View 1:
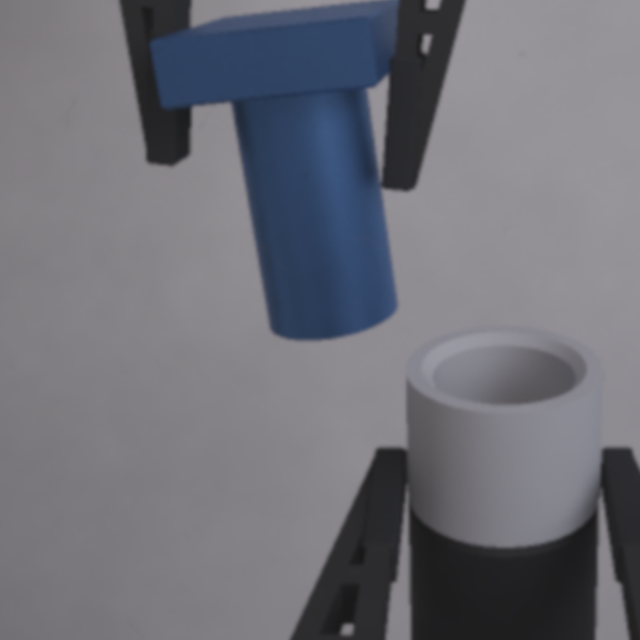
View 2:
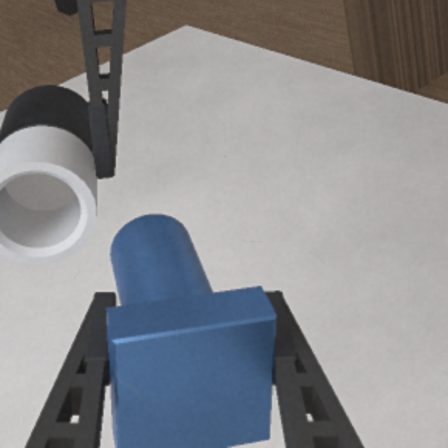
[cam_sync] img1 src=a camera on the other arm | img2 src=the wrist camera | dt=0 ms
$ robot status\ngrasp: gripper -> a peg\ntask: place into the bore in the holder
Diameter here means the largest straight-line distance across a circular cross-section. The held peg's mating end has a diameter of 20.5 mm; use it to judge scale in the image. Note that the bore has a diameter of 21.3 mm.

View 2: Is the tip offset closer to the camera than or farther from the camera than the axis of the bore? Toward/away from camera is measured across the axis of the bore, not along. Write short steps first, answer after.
View 2: tip at (150, 249), bore at (36, 215)
View 1: tip at (334, 313), bore at (504, 365)
Let g be the gap along the axis, d the offset away from view 2's camera, and s the offset to the right in view 2
s ≈ 28.1 mm
In view 2 it looks 4.9 mm out along the axis: 0.53 g + 0.84 d - 0.13 s = 4.9
In view 1 it looks 7.8 mm out along the axis: 0.9 g + 0.43 d + 0.05 s = 7.8
Solving: g = 3.2 mm, d = 8.2 mm
Answer: farther

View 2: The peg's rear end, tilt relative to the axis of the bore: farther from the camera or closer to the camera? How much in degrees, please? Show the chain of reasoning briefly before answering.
Tip at (150, 249)
30 mm back along its center line: (176, 331)
If it were straight, that would be at (160, 333)
The difference has a component of 1.4 px closer to the camera
At about 3.87 px/mm, that's 1.4 / 3.87 = 0.4 mm
Its rear end leans asin(0.4 / 30) = 1° that way, so its tip points farther from the camera
Answer: closer, 1°

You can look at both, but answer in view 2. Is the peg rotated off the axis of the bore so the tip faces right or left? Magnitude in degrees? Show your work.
Tip at (150, 249)
30 mm back along its center line: (176, 331)
If it were straight, that would be at (160, 333)
The difference has a component of 16.5 px right
At about 4.77 px/mm, that's 16.5 / 4.77 = 3.5 mm
Its rear end leans asin(3.5 / 30) = 7° that way, so its tip points left
Answer: left, 7°
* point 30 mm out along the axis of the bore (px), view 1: (505, 169)
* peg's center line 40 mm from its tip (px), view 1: (295, 65)
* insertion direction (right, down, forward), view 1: [0.00, 0.98, 0.21]
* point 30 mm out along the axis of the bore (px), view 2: (24, 294)
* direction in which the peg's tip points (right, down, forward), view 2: [-0.20, -0.35, 0.92]
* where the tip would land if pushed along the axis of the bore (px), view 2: (150, 241)
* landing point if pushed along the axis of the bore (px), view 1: (335, 333)

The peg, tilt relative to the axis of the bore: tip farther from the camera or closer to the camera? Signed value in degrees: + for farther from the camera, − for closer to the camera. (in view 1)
-1
